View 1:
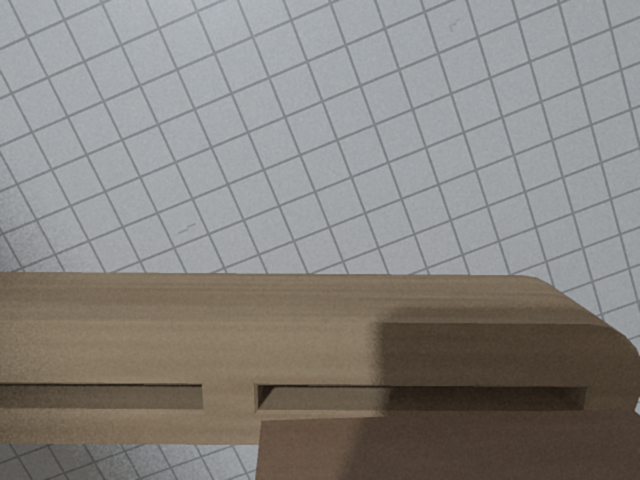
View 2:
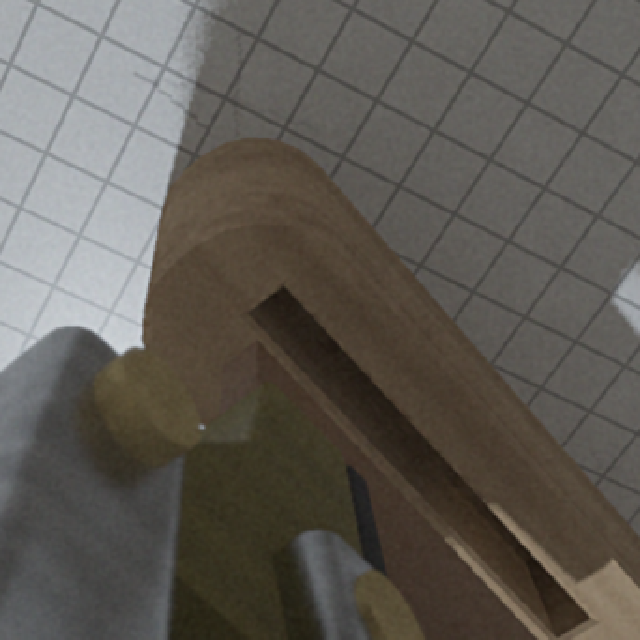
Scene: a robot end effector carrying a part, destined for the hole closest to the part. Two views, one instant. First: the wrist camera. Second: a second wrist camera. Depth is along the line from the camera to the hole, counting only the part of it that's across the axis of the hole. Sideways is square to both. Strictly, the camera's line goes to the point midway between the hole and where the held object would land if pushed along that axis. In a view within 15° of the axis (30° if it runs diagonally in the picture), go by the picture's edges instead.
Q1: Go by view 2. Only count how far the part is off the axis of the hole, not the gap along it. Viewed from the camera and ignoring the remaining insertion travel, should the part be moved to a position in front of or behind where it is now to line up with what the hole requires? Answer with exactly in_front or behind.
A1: behind

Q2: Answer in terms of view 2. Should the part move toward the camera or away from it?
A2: away

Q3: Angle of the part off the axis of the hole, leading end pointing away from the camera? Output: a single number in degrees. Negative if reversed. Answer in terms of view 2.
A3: +3

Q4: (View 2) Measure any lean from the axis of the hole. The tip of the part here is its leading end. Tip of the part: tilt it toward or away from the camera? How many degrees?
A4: Toward, 3°

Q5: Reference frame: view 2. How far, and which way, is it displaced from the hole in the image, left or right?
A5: 3 mm left

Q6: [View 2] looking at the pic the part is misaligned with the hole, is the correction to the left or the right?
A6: to the right
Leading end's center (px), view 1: (449, 426)
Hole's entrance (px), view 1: (422, 400)
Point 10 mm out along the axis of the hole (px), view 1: (433, 431)
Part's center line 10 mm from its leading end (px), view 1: (470, 466)
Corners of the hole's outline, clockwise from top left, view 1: (257, 386), (588, 388), (585, 413), (257, 411)
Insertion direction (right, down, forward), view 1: [0.00, -0.23, 0.97]
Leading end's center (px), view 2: (428, 550)
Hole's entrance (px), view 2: (433, 480)
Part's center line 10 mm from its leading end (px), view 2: (446, 619)
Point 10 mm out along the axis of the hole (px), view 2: (452, 539)
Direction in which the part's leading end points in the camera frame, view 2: [0.02, -0.31, 0.95]
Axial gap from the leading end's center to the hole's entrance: 12 mm
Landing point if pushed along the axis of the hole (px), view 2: (407, 480)
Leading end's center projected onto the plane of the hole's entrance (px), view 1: (433, 389)

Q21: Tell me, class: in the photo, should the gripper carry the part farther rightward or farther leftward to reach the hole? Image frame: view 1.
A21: It should carry it farther leftward.

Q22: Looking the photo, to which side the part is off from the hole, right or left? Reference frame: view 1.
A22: Right

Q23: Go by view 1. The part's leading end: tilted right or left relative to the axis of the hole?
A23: Left

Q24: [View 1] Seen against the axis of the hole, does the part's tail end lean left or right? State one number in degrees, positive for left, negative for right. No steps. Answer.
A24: -3
